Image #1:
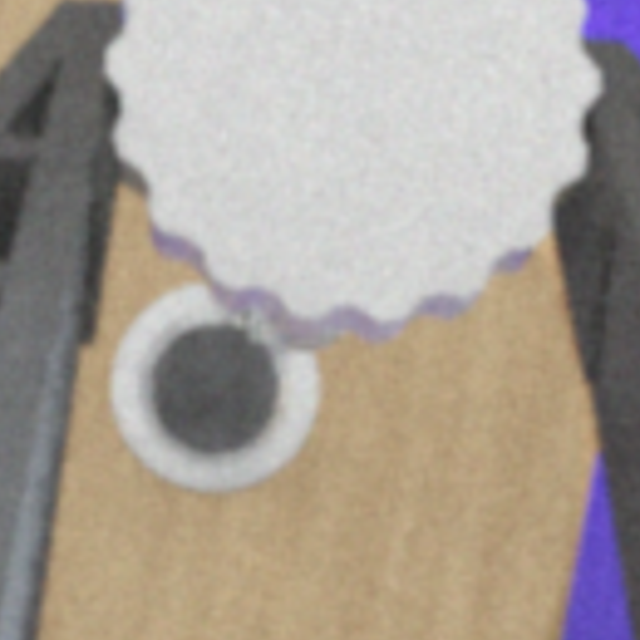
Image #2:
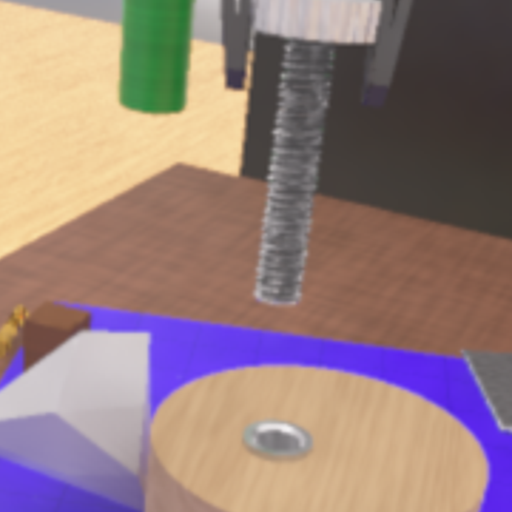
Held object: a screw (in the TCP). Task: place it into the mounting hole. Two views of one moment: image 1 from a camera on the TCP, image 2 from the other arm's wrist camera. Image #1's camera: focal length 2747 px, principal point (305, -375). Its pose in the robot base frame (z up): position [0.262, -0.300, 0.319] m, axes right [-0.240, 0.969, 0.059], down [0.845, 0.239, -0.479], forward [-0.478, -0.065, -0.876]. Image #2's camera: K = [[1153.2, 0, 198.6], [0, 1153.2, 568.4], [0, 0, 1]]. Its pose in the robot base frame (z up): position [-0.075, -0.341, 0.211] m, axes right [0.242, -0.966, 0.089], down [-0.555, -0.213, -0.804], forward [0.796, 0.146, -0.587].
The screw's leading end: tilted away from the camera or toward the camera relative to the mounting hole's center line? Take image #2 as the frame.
toward

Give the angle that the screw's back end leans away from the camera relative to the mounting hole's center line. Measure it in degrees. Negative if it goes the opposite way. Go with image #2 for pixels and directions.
+5.2

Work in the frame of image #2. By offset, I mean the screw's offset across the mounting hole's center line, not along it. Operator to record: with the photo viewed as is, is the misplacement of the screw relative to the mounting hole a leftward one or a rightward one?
Leftward
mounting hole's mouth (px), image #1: (215, 384)
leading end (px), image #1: (295, 283)
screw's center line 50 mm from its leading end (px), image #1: (332, 146)
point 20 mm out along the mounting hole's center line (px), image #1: (222, 331)
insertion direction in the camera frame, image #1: [-0.06, 0.48, 0.88]
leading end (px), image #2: (277, 298)
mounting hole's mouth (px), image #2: (278, 437)
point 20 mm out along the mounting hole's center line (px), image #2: (288, 370)
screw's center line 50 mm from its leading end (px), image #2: (305, 87)
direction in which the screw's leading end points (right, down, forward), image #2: [-0.09, 0.85, 0.51]
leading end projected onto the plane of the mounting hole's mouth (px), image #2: (258, 434)
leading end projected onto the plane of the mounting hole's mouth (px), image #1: (272, 395)

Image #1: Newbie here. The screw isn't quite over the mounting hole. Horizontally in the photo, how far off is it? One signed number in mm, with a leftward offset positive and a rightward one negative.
-5.4 mm

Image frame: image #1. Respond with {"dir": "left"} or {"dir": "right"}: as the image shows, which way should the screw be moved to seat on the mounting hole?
{"dir": "left"}
